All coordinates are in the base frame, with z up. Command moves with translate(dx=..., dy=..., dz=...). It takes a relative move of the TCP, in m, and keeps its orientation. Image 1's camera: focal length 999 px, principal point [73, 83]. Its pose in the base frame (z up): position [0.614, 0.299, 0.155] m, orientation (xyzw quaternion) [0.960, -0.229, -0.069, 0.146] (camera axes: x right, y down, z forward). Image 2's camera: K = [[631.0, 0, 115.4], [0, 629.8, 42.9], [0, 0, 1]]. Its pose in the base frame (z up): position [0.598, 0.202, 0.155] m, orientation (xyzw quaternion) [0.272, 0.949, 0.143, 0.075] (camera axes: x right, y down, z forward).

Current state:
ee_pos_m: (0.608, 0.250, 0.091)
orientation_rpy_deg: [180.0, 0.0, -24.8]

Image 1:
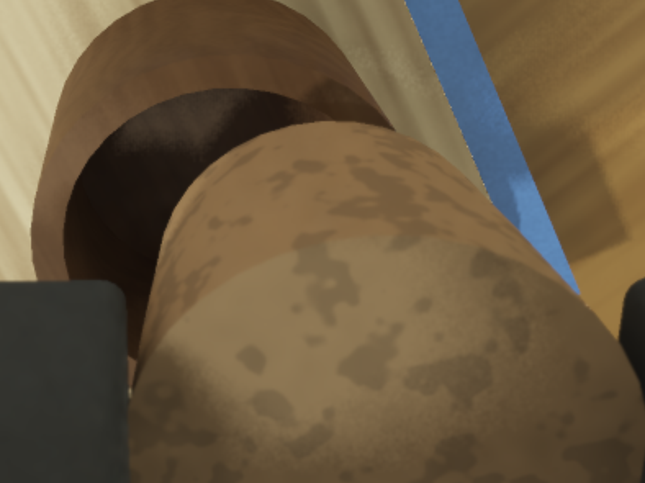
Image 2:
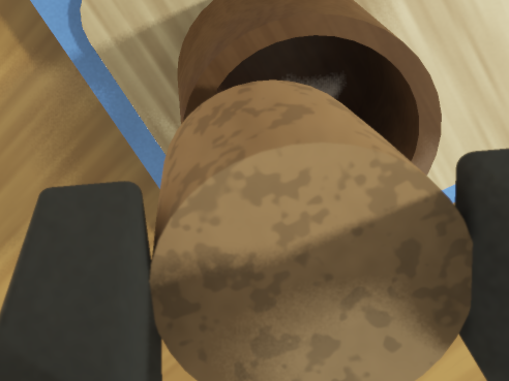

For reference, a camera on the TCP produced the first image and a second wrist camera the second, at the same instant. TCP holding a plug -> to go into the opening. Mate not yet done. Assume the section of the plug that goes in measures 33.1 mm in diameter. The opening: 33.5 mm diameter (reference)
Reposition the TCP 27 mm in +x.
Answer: translate(dx=0.027, dy=0.000, dz=0.000)
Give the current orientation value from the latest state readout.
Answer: [180.0, 0.0, -24.8]
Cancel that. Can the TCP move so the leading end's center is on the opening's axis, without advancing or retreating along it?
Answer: translate(dx=-0.008, dy=0.002, dz=0.000)
